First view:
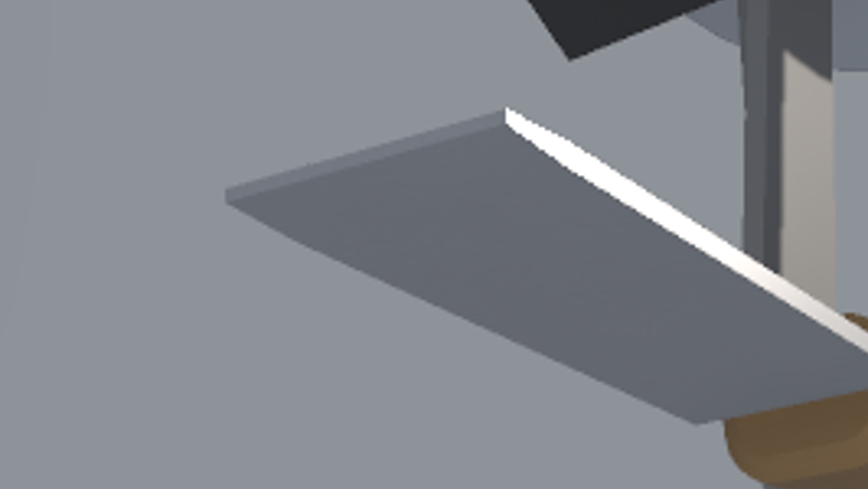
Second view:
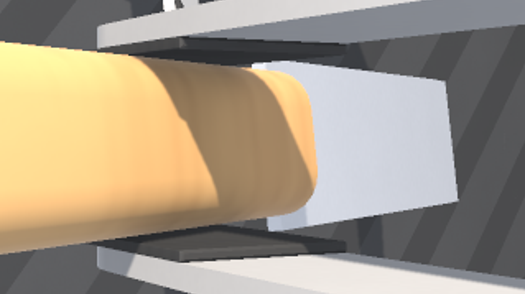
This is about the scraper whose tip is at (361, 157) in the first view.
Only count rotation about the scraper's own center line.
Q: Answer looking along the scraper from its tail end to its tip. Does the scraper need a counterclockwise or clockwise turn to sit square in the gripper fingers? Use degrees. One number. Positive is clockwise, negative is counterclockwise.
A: +6
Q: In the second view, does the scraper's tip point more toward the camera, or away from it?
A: away
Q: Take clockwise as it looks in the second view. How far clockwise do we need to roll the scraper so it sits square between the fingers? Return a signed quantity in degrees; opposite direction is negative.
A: +6
